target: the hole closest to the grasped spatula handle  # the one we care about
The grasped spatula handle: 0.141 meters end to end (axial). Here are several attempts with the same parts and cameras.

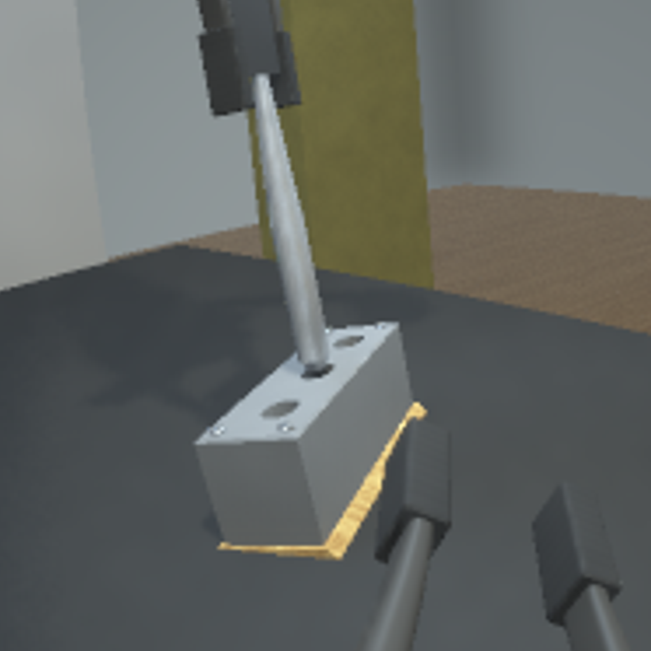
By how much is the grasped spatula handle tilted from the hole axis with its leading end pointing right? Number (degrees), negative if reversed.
0

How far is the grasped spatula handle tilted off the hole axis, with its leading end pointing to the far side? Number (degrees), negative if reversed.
0
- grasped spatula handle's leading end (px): (317, 367)

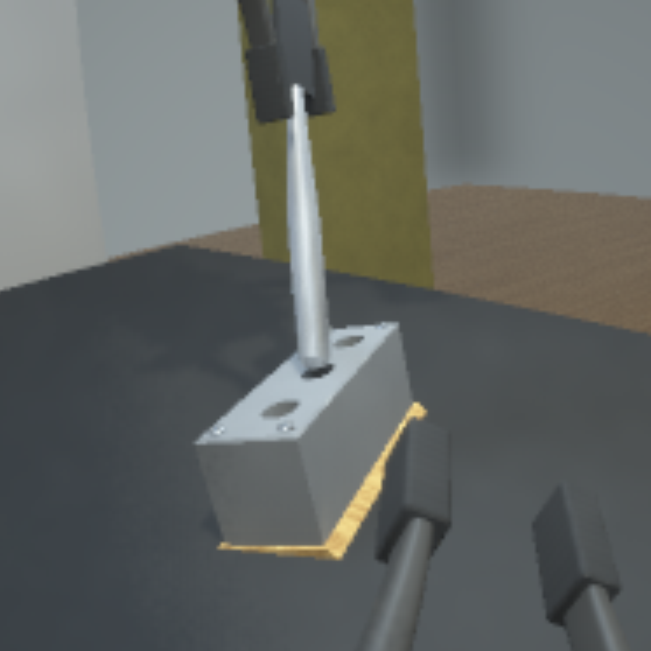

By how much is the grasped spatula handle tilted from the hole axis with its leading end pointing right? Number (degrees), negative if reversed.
-7

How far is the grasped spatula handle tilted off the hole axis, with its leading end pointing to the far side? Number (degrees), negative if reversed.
-16
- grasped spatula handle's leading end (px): (316, 368)

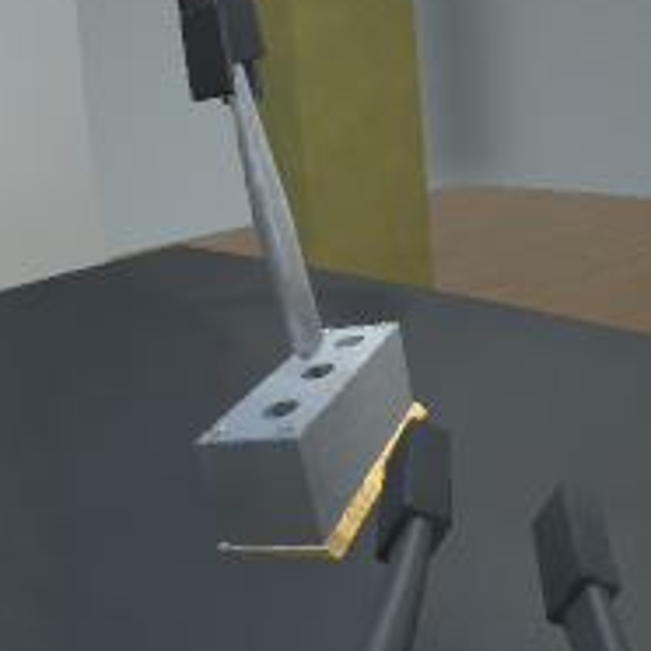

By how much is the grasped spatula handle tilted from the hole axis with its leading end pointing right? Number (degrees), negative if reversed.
4

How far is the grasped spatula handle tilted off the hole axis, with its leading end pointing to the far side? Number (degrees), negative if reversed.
7
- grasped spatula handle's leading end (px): (310, 354)

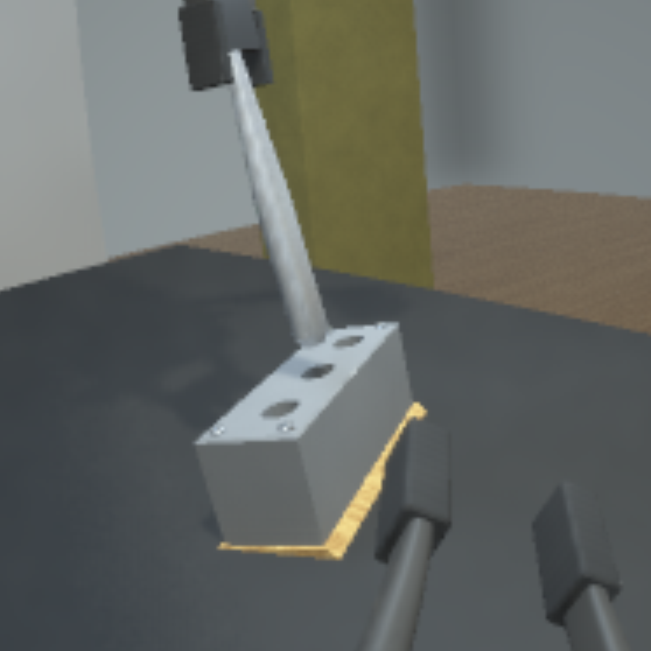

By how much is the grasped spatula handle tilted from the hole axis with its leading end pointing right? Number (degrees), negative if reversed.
5

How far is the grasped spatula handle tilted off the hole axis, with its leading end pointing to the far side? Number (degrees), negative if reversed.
-2
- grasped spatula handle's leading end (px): (314, 344)

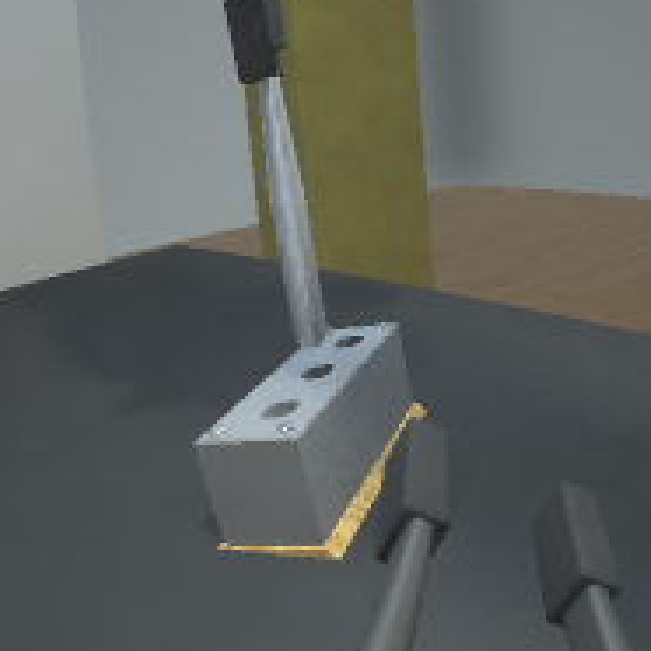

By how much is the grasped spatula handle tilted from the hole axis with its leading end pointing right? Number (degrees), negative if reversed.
-2

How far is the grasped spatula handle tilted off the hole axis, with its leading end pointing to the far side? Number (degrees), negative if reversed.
-3
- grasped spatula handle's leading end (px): (313, 344)

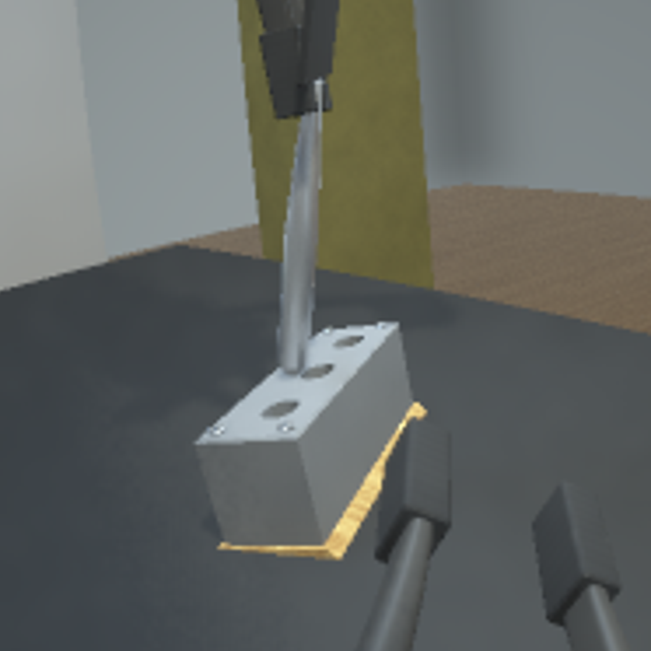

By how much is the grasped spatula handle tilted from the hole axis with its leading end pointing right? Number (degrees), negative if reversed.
-14

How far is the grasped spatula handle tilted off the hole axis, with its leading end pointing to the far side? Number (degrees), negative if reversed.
14
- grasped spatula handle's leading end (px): (292, 370)
